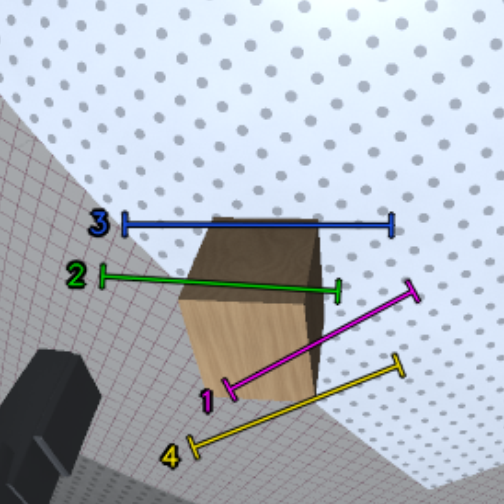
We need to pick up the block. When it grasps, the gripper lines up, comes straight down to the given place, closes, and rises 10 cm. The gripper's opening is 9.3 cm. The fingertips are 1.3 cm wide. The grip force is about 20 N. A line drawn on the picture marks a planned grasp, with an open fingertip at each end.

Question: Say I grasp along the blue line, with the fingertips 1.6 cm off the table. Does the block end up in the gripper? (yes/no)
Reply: no
